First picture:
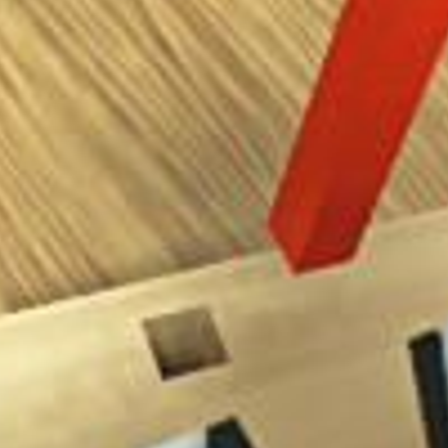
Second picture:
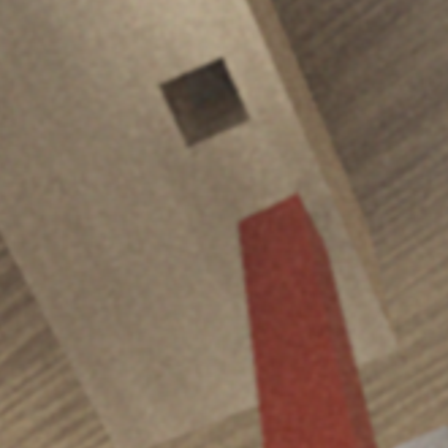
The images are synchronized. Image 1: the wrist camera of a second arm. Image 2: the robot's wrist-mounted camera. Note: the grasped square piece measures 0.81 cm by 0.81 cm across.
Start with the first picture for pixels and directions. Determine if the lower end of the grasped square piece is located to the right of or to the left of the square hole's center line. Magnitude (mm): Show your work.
Tip at (308, 244), square hole at (184, 341)
Gap along the axis ≈ 10.4 mm
Pushed straight in, it lands at (297, 289)
Its miss has a component of 100.1 px to the right
Scale that way ≈ 7.97 px/mm
Offset = 100.1 / 7.97 = 12.6 mm
Answer: 12.6 mm right
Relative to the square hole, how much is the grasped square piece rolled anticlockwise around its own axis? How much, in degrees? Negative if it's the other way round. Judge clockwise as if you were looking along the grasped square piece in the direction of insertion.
3
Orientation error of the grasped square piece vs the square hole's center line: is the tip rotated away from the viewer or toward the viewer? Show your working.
Tip at (308, 244)
30 mm back along its center line: (371, 81)
If it were straight, that would be at (346, 89)
The difference has a component of 14.0 px away from the viewer
At about 7.0 px/mm, that's 14.0 / 7.0 = 2.0 mm
Its tail end leans asin(2.0 / 30) = 4° that way, so its tip points toward the viewer
Answer: toward
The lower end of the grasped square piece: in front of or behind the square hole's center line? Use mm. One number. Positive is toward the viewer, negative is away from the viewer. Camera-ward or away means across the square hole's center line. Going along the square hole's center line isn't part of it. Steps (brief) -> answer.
The first picture: tip at (308, 244), square hole at (184, 341)
The second picture: tip at (282, 232), square hole at (205, 102)
Let g be the gap along the axis, d the offset away from the first picture's camera, and s the offset to the right in the first picture
s ≈ 12.6 mm
In the first picture it looks 14.0 mm out along the axis: 0.51 g + 0.86 d - 0.05 s = 14.0
In the second picture it looks 11.5 mm across the axis (right is positive): 1.0 d + 0.06 s = 11.5
Solving: g = 10.6 mm, d = 10.7 mm
Answer: -10.7
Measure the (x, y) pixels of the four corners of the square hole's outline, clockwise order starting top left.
(139, 320), (206, 303), (230, 362), (162, 380)
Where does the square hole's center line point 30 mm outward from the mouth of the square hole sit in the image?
(206, 201)
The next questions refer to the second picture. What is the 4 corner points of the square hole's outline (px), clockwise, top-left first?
(157, 84), (222, 55), (251, 120), (187, 148)
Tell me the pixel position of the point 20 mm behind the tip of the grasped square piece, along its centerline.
(296, 308)
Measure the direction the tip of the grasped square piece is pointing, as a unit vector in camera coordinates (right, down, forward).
[-0.03, -0.44, 0.90]
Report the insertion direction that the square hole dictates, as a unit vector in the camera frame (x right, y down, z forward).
[0.03, -0.36, 0.93]
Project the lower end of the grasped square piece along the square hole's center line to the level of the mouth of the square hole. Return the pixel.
(280, 206)
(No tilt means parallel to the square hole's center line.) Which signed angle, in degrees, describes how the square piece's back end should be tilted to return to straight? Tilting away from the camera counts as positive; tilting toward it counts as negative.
-5°
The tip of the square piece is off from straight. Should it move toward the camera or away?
away
